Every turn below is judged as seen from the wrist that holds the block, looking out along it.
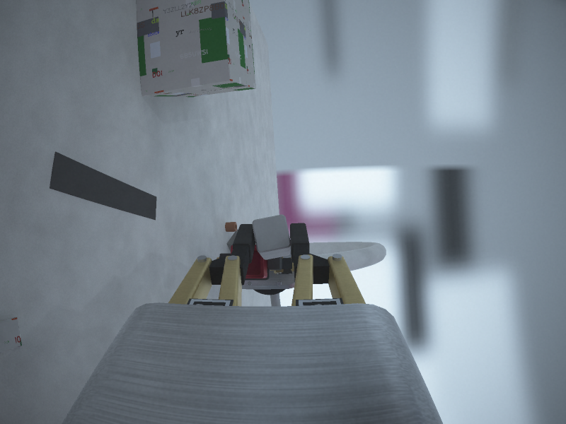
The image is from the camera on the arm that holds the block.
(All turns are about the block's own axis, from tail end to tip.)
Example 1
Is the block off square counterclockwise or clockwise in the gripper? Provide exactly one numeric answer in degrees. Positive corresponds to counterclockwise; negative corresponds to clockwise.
+10.3

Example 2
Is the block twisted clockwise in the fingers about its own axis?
no
